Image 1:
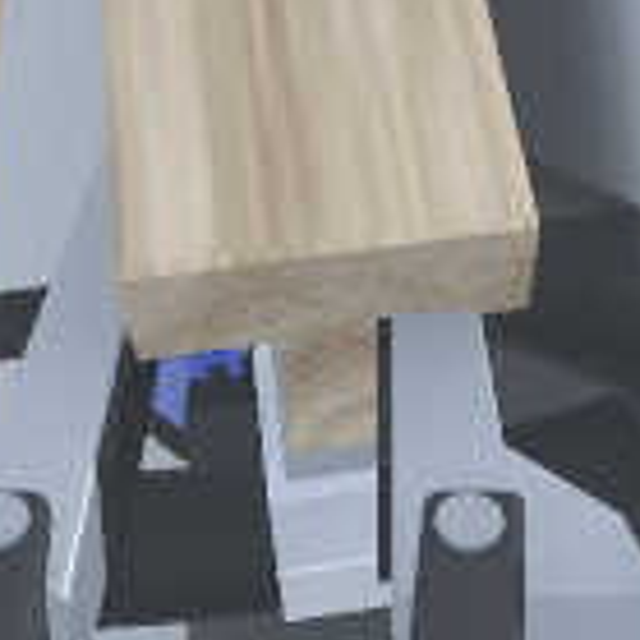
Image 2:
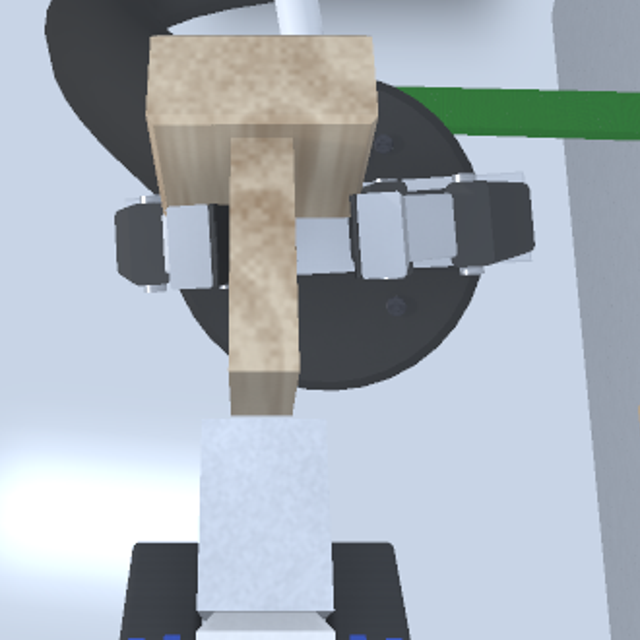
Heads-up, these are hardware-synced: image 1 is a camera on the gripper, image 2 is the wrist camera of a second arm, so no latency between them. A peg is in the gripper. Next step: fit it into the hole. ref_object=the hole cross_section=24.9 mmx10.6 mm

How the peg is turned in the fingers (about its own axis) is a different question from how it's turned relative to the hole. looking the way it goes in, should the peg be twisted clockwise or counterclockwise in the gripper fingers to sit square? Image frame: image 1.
clockwise

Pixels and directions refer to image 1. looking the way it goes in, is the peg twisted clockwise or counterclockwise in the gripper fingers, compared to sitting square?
counterclockwise
